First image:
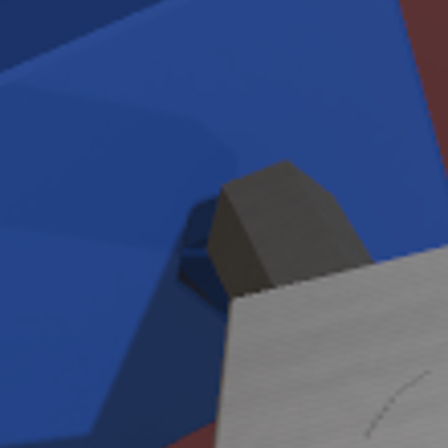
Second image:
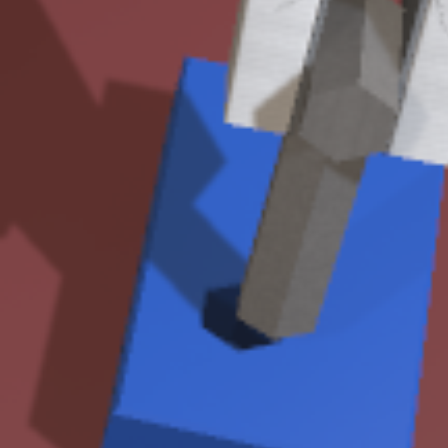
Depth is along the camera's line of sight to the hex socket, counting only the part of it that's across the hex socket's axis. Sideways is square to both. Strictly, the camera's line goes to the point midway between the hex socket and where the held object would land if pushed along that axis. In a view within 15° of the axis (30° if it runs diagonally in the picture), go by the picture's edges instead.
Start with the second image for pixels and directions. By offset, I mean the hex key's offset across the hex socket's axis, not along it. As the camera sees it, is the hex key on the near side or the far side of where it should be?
the near side
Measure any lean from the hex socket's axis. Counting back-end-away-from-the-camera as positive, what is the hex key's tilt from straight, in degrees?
10 degrees
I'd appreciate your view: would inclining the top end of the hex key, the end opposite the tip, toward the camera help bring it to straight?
Yes
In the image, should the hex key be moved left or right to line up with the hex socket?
Left
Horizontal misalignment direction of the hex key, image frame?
right
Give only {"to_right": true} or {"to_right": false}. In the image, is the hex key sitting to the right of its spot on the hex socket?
{"to_right": true}
